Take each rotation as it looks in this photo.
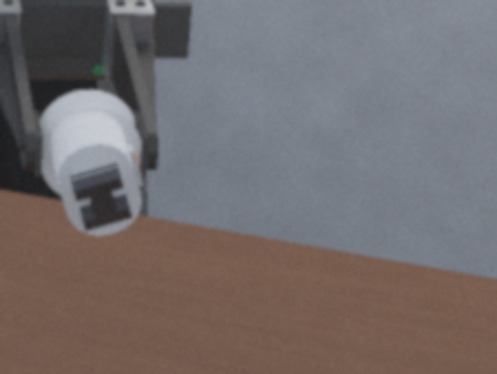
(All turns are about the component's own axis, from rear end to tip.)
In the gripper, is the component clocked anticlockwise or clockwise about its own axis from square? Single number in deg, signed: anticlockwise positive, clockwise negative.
+18
